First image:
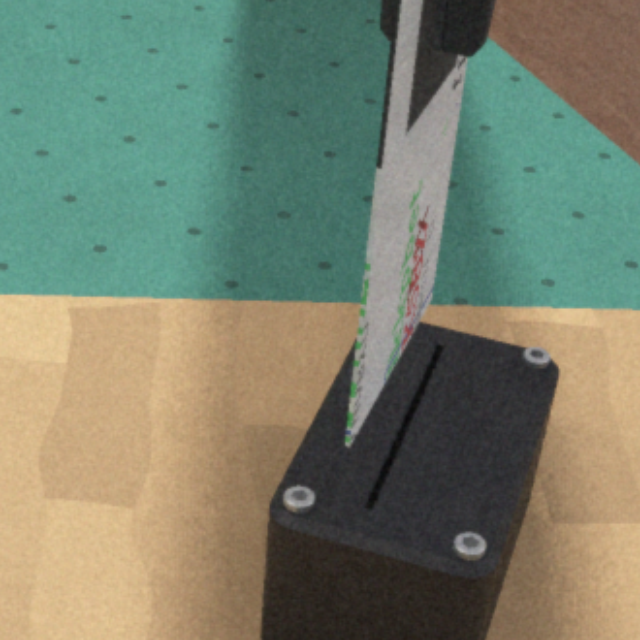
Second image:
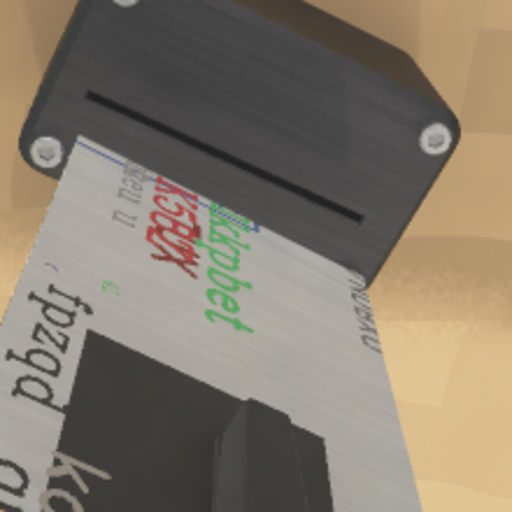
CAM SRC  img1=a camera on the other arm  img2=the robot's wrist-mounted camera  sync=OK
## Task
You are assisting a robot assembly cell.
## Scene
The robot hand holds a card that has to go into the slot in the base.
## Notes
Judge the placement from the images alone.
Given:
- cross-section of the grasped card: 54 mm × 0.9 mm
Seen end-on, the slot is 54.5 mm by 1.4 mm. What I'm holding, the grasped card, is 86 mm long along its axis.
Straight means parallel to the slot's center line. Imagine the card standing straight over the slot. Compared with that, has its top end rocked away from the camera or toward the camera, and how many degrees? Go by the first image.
Away from the camera, 3 degrees.
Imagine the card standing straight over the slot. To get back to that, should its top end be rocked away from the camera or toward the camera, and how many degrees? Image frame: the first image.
Toward the camera, 3 degrees.
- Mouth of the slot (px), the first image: (407, 419)
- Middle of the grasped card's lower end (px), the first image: (391, 368)
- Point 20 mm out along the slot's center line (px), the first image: (419, 336)
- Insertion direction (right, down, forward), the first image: [-0.06, 0.74, 0.67]
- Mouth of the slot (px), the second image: (228, 159)
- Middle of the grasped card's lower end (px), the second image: (223, 209)
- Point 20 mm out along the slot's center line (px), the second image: (234, 206)
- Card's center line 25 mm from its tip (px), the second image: (222, 279)
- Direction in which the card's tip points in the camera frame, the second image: [0.00, -0.34, 0.94]
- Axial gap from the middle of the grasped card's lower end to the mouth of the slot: 11.7 mm
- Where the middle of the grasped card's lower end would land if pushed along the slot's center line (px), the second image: (220, 181)
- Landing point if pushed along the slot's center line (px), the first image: (384, 415)
